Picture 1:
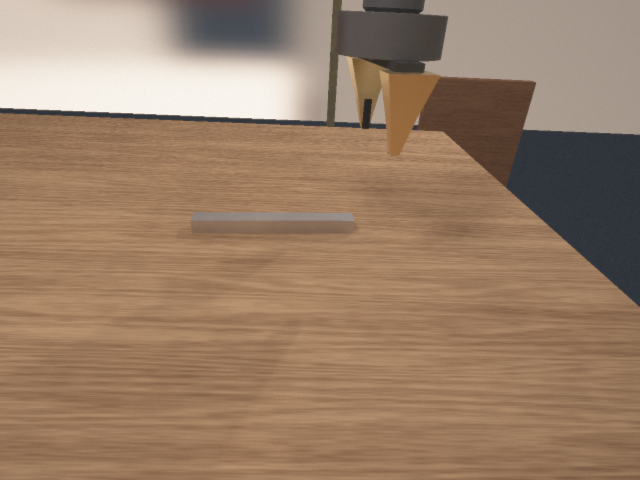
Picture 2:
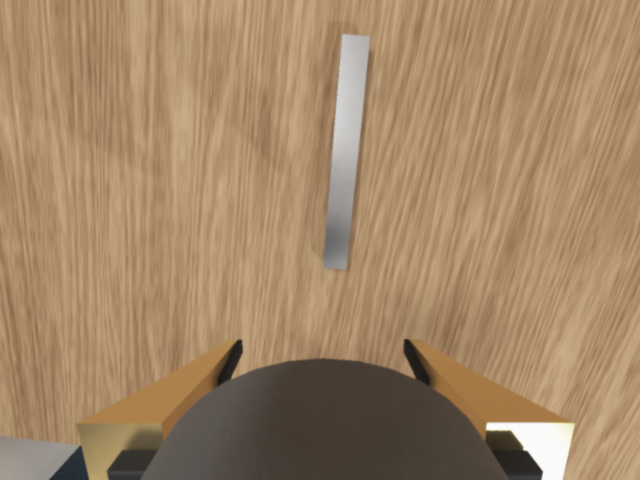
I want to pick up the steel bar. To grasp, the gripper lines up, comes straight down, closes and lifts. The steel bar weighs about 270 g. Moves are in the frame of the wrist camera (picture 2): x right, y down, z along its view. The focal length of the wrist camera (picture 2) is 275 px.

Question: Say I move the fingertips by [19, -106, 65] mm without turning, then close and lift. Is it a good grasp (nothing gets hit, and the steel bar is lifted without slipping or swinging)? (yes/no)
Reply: yes

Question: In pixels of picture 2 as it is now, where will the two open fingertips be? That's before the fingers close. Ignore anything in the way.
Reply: [295, 160] and [401, 159]

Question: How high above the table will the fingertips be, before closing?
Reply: 3 mm
